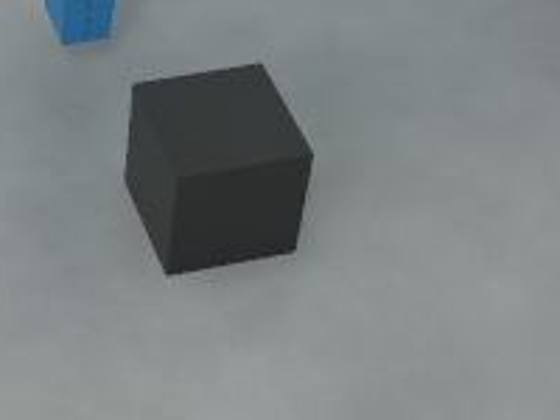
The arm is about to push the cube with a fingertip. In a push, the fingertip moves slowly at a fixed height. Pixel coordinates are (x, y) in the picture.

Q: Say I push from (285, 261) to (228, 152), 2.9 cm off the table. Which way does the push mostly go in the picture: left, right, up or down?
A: up

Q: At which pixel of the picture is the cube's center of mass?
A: (214, 168)

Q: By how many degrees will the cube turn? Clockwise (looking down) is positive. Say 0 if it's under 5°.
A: 0
